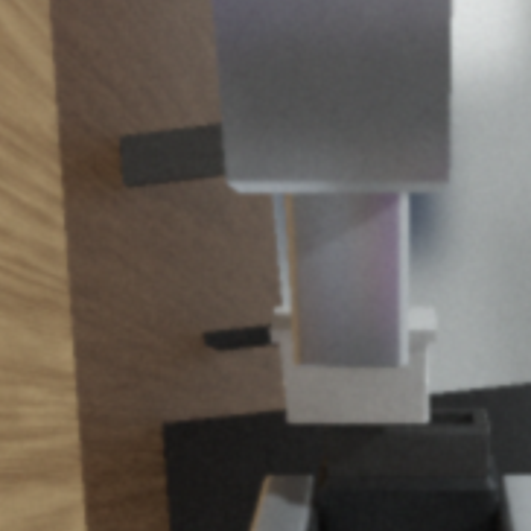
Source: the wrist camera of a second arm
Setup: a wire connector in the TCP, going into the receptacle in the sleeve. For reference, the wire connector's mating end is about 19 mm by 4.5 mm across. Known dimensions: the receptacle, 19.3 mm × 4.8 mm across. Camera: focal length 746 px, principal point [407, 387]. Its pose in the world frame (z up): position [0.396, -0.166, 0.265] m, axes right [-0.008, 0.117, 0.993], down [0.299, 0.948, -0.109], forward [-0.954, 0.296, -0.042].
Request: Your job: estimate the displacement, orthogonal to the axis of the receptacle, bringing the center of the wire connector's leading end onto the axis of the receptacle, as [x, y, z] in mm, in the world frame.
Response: [-5.6, 0.5, 6.8]
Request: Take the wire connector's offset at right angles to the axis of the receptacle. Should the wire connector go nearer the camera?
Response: No
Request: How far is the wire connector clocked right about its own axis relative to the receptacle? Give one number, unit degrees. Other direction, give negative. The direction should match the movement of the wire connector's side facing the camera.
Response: 1
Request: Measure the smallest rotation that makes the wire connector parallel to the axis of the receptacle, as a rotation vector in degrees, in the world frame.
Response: [1, -2, -18]
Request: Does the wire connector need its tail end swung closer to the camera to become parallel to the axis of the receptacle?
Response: no
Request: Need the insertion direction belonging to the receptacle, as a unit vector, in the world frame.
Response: [-0.05, 0.99, -0.12]
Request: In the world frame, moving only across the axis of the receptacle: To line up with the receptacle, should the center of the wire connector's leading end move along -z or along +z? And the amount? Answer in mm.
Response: +z, 6.8 mm
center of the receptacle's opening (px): [407, 418]
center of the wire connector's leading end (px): [358, 413]
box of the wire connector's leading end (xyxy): [287, 403, 426, 424]
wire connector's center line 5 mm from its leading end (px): [357, 385]
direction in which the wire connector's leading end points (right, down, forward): [-0.01, 0.79, 0.62]
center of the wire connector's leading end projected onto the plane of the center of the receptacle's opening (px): [358, 433]
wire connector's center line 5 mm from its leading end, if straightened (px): [357, 379]
